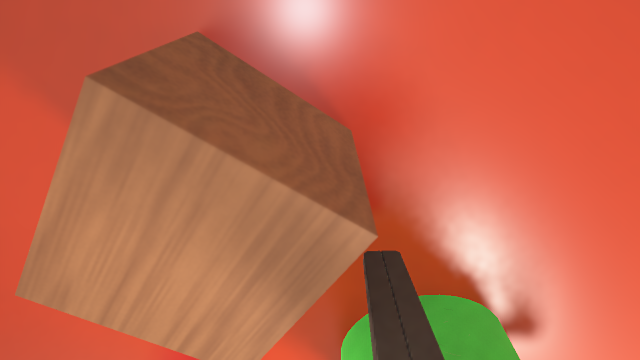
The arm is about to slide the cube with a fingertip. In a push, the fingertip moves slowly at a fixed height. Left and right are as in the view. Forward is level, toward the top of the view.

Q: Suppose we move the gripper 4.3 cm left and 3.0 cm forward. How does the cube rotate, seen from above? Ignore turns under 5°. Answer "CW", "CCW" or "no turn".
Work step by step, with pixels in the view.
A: The push goes from (380, 254) to (257, 188).
In the view, it goes mostly left.
The center of mass is at (220, 194). Projected to the push's height, it's at (230, 172).
The push's line passes through the center of mass.
Pushing left, through the center of mass, slides it with almost no turn.
Answer: no turn

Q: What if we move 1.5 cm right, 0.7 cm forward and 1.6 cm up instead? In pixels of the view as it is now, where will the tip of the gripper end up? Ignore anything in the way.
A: (436, 273)

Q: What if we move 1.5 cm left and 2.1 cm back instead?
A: (340, 294)
